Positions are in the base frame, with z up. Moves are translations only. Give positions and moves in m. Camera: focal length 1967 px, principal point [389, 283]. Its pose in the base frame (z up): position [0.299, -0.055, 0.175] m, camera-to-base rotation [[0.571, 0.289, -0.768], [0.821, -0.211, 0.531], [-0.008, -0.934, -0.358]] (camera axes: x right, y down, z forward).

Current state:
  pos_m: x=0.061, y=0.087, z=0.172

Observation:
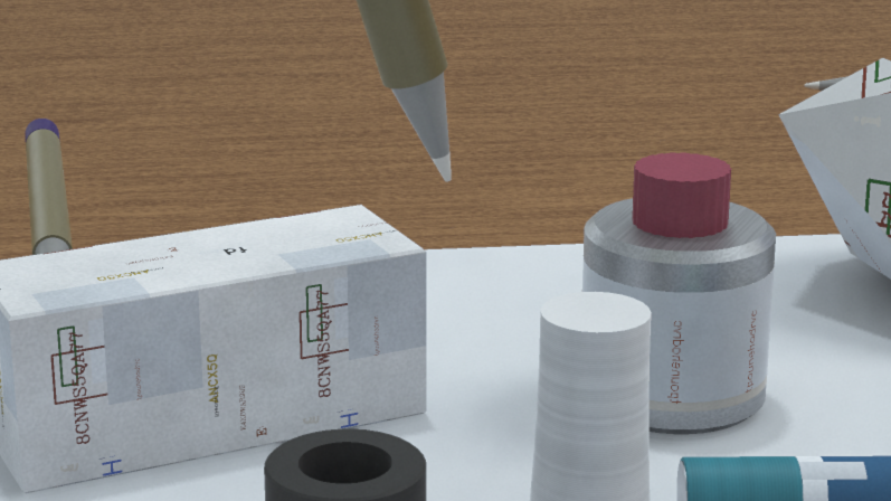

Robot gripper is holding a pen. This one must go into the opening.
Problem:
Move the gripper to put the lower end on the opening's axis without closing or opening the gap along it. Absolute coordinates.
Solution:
x=0.059, y=0.068, z=0.172
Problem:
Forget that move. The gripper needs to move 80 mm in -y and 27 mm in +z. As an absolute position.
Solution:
x=0.061, y=0.007, z=0.199
